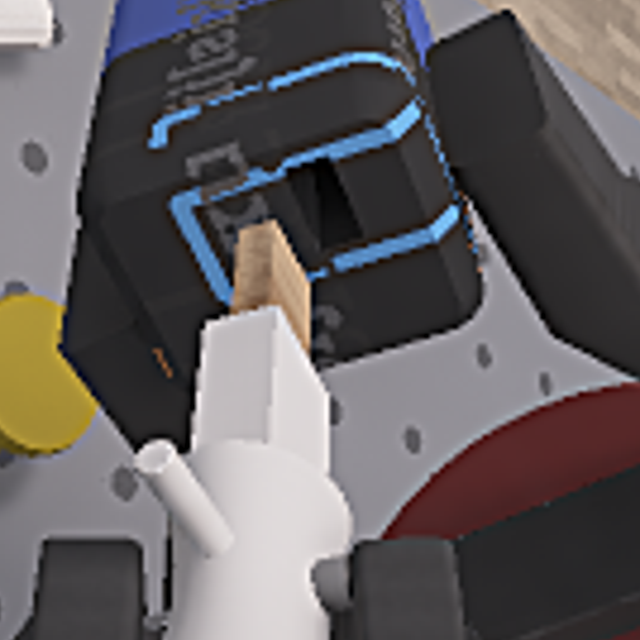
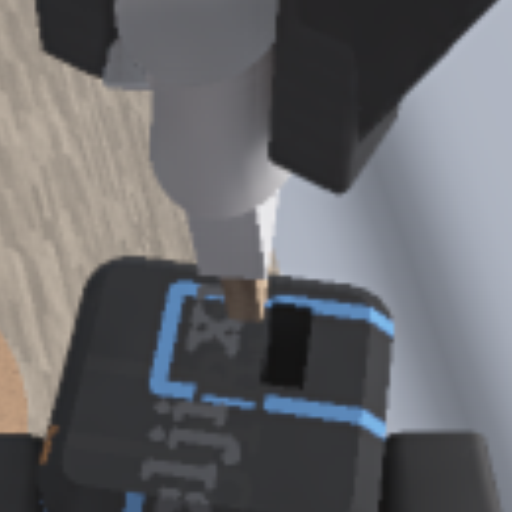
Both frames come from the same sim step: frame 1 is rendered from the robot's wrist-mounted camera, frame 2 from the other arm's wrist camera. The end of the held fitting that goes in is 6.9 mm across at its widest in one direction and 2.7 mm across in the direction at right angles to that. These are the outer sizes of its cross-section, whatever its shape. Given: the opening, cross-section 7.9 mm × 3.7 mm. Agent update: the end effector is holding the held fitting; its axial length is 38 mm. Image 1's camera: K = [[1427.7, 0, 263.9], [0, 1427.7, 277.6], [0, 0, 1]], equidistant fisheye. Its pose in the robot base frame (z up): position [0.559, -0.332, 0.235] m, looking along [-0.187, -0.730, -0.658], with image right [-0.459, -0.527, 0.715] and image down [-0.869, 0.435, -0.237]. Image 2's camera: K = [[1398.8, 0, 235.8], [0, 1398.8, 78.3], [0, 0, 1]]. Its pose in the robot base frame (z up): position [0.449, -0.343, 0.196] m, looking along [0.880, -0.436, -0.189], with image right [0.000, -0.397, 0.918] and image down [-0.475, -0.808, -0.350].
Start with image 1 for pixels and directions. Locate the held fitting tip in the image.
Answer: (276, 257)

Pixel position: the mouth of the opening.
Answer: (324, 203)

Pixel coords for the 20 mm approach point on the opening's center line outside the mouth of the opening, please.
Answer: (334, 380)

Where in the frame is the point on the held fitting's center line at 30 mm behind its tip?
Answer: (251, 617)

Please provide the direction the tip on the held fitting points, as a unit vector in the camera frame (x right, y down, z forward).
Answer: [0.05, -0.68, 0.73]

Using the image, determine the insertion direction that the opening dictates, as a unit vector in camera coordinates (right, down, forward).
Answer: [0.00, -0.60, 0.80]

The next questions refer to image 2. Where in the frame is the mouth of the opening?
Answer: (287, 344)

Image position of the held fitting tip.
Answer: (251, 284)

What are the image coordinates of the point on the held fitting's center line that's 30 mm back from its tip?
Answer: (216, 66)

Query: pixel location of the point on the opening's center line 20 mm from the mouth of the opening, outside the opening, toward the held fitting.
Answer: (298, 209)

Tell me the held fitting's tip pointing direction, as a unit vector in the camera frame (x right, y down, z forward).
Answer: [0.08, 0.58, 0.81]

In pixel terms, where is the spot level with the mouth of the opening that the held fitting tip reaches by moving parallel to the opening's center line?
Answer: (249, 325)

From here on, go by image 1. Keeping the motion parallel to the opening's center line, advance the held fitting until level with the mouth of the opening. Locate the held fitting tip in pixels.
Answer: (275, 204)

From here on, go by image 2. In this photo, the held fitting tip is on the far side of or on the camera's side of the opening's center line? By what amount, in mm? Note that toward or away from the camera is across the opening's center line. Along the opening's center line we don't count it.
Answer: far side, 1.5 mm

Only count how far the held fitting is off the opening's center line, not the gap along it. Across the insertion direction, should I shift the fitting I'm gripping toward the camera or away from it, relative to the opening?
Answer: I should shift it toward the camera.

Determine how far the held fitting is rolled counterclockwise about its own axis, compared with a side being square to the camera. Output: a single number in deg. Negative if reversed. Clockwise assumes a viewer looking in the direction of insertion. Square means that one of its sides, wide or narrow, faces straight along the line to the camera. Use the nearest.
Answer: -15

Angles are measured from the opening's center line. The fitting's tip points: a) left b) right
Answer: b

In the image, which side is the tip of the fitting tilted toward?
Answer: Right

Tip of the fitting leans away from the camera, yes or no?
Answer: Yes

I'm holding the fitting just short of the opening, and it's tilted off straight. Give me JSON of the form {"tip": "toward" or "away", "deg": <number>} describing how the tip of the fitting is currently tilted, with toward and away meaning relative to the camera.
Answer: {"tip": "away", "deg": 5}

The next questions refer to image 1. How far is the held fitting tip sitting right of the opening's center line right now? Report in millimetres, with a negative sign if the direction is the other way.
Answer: -3.6
